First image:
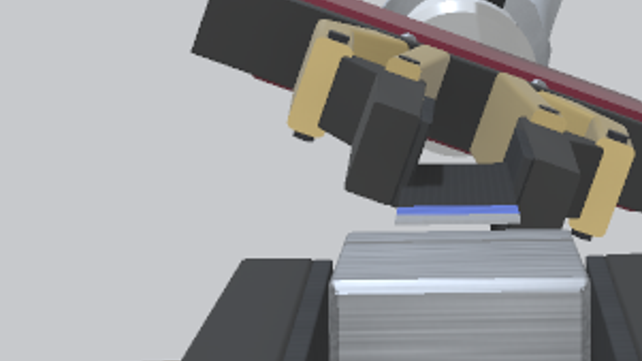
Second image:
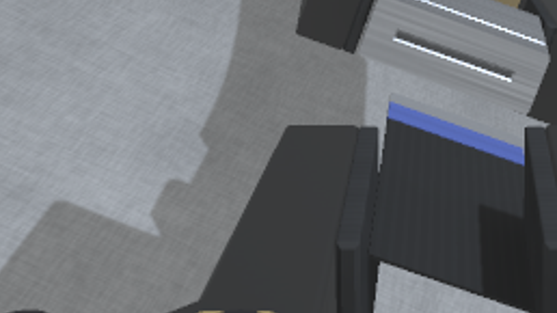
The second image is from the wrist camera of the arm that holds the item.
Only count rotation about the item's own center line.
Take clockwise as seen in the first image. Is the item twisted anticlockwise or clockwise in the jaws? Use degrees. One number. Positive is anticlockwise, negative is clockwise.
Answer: +20

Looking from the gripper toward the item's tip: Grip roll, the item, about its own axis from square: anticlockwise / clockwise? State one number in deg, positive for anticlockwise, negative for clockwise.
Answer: -20
